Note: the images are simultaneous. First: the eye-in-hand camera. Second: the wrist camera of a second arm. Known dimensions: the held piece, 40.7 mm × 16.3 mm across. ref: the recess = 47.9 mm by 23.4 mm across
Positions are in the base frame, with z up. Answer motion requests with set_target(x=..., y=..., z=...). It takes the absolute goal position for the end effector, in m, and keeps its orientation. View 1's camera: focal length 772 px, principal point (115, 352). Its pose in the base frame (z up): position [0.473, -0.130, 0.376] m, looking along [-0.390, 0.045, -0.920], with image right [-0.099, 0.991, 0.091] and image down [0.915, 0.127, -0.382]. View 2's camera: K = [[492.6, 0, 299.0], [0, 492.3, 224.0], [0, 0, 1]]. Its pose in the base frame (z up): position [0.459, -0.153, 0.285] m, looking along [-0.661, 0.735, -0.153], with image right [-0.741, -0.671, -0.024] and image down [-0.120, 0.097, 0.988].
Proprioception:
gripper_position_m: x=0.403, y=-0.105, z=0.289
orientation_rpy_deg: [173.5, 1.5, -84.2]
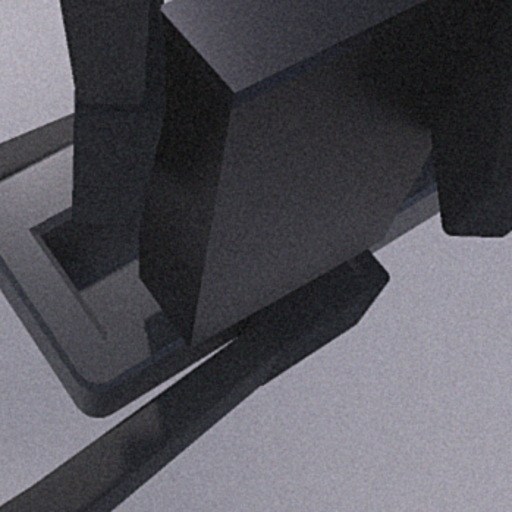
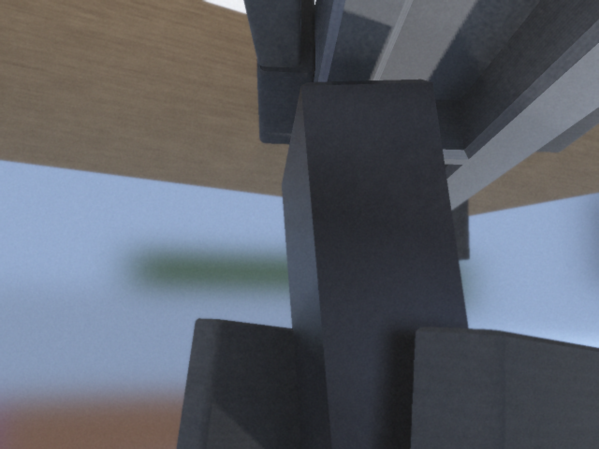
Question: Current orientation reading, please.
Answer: [173.5, 1.5, -84.2]
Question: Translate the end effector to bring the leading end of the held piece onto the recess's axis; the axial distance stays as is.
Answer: set_target(x=0.393, y=-0.119, z=0.288)
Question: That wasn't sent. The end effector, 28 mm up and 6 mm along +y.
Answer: set_target(x=0.403, y=-0.099, z=0.317)
